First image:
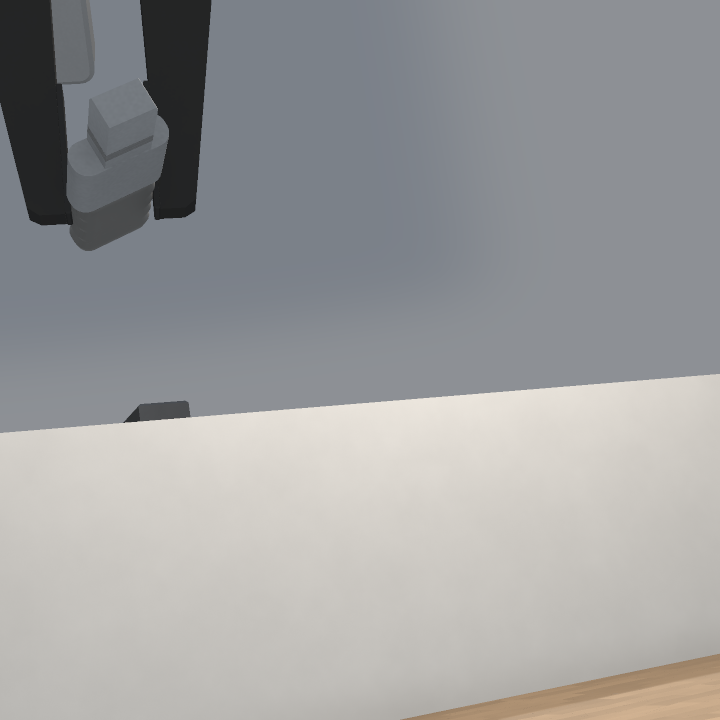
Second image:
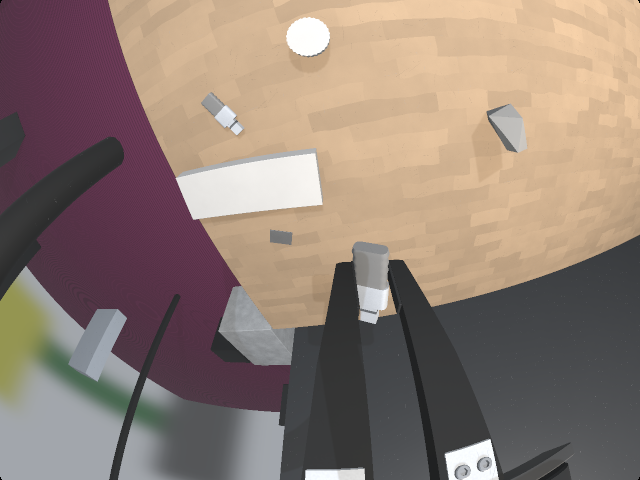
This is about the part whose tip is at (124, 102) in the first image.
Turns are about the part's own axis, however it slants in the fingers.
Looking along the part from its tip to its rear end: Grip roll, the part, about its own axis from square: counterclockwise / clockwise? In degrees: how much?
Counterclockwise, 25°
